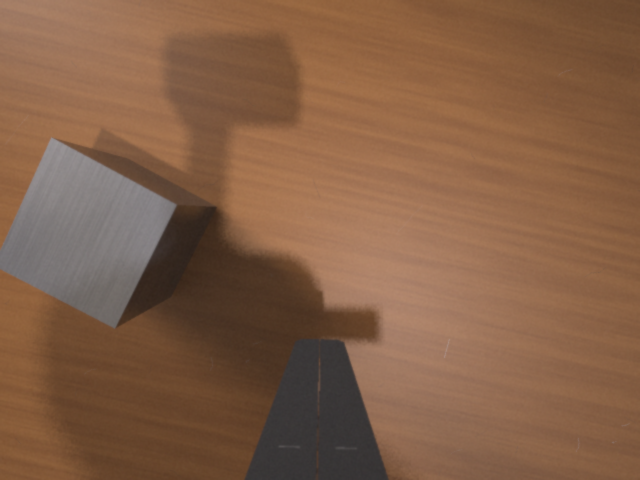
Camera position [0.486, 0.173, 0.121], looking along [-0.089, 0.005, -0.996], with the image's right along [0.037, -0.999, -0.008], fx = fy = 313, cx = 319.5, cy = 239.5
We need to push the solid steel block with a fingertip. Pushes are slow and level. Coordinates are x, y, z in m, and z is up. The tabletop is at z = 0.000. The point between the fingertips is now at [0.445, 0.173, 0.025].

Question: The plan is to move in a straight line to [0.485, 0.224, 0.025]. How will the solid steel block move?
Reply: It slides, and turns counterclockwise by about 20° (seen from above).
